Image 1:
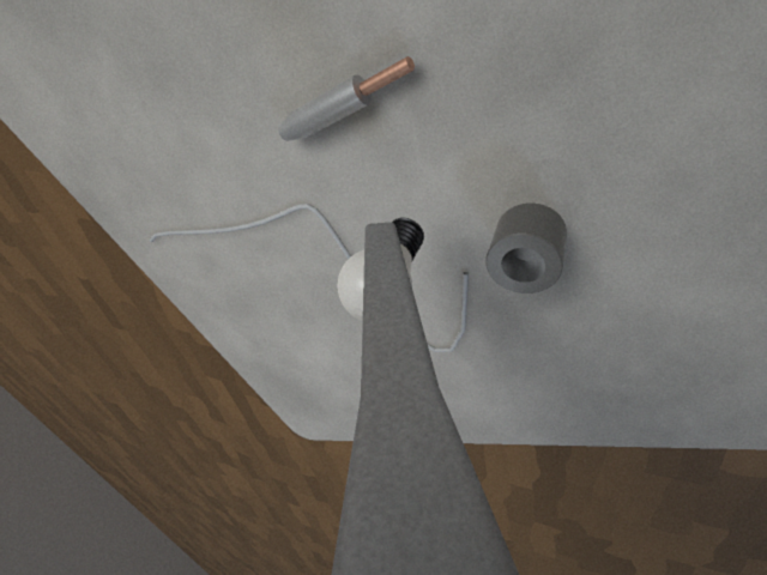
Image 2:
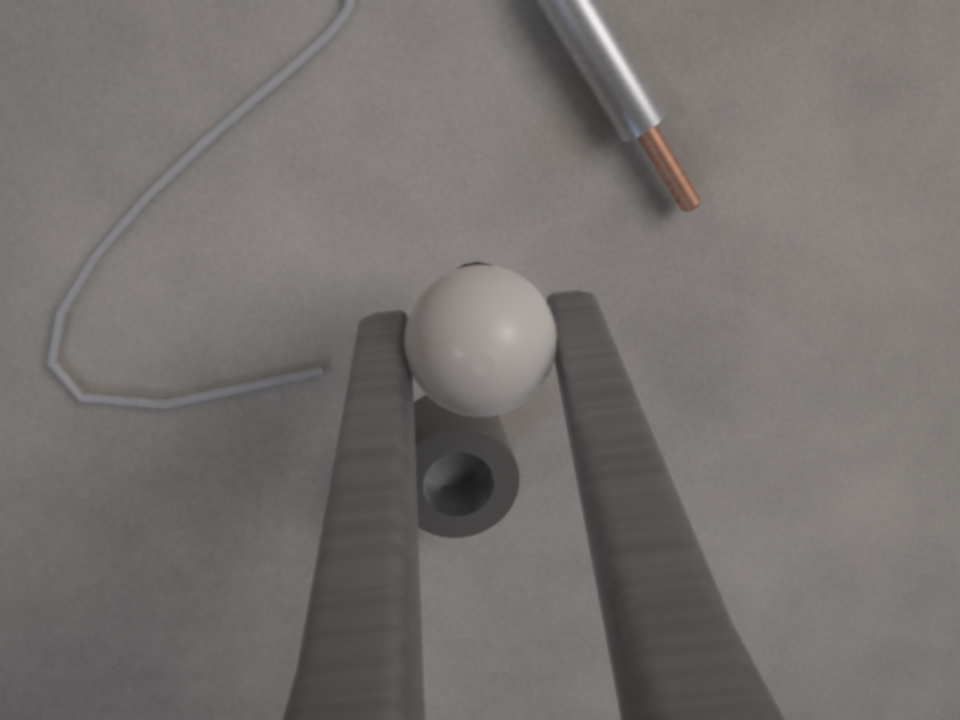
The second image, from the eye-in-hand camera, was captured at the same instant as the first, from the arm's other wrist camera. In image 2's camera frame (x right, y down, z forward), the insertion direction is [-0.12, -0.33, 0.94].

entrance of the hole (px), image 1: (522, 265)
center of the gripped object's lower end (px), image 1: (407, 232)
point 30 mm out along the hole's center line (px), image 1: (506, 332)
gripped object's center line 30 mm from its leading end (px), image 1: (367, 297)
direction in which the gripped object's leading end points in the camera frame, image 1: [0.39, -0.67, 0.63]
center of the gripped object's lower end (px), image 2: (475, 296)
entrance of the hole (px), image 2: (458, 484)
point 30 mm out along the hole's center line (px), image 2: (478, 578)
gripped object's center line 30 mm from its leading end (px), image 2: (481, 352)
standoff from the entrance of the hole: 4.2 mm
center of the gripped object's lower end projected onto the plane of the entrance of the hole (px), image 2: (472, 290)
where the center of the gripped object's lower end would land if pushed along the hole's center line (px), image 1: (411, 225)
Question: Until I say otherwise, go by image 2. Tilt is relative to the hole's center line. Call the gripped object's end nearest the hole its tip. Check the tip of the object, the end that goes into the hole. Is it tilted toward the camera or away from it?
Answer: Away from it
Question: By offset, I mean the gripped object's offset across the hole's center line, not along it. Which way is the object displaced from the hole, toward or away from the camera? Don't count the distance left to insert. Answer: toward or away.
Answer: toward
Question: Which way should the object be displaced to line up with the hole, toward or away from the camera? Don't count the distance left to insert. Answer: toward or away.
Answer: away
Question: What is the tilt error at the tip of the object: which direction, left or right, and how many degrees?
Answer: Right, 5°
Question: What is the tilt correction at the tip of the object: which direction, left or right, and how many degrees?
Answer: Left, 5°
